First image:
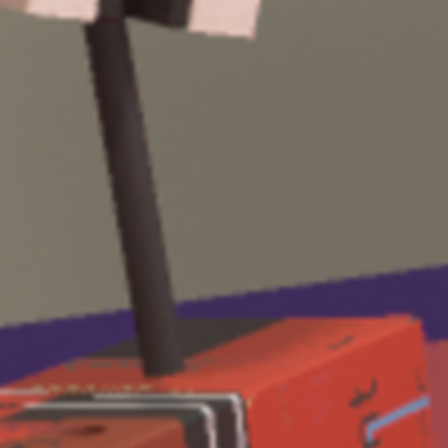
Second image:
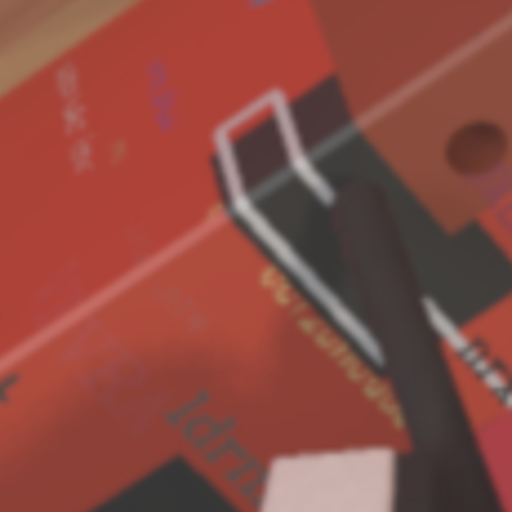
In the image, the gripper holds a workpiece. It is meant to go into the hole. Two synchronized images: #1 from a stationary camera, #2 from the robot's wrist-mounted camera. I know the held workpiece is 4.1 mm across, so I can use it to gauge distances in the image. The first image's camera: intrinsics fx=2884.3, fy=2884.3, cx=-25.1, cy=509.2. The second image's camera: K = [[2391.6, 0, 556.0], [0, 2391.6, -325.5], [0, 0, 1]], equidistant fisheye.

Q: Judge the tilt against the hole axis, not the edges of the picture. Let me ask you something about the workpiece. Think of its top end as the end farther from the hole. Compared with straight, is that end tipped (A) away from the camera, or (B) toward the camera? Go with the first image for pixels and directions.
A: A

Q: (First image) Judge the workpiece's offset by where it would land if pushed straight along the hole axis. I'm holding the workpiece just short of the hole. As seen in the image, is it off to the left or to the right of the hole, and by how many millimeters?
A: To the right, 8.3 mm

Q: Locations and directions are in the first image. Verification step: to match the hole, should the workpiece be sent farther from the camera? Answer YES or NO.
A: NO

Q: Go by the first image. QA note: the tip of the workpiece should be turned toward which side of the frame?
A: Left
